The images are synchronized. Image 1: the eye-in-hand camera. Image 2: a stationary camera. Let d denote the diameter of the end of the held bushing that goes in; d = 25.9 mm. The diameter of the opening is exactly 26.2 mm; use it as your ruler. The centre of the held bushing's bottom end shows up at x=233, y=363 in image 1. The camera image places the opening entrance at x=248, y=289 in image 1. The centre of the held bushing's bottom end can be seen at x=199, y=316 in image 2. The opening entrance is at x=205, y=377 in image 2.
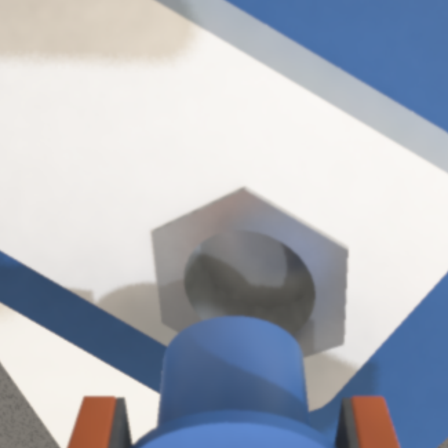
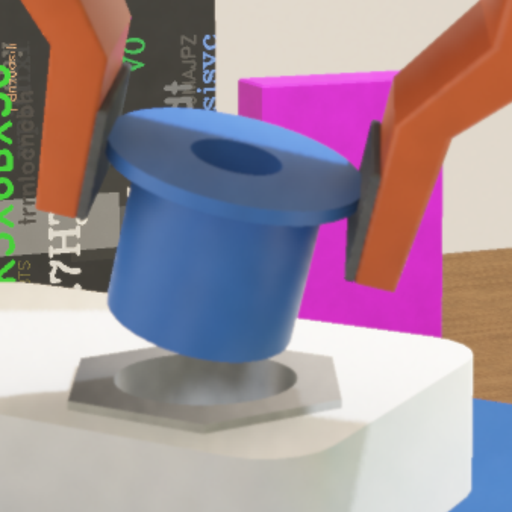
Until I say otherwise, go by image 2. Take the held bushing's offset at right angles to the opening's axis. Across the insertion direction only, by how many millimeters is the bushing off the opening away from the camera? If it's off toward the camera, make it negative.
-9 mm

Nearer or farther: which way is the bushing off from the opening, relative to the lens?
Nearer

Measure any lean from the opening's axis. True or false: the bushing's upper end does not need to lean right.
true

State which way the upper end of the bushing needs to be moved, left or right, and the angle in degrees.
Left, 12 degrees

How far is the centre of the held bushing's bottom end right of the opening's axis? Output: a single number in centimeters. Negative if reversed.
-0.1

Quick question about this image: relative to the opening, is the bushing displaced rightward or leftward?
It's displaced leftward.

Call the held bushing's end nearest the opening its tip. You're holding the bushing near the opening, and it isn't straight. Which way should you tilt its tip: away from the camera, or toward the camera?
toward

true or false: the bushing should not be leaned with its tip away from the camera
true
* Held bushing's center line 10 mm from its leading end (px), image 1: x=233, y=411
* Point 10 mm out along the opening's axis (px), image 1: x=236, y=320
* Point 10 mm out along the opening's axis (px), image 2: x=205, y=309
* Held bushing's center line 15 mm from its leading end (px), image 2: x=222, y=216
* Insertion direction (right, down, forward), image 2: [0.01, 0.99, 0.14]
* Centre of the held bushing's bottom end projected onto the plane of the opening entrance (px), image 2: x=200, y=396
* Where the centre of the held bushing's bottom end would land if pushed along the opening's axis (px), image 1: x=246, y=326

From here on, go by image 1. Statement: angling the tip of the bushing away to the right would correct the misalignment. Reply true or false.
true

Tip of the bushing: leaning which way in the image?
Left

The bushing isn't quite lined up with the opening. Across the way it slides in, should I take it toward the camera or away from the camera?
toward

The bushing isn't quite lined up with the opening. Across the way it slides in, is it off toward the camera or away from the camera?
away
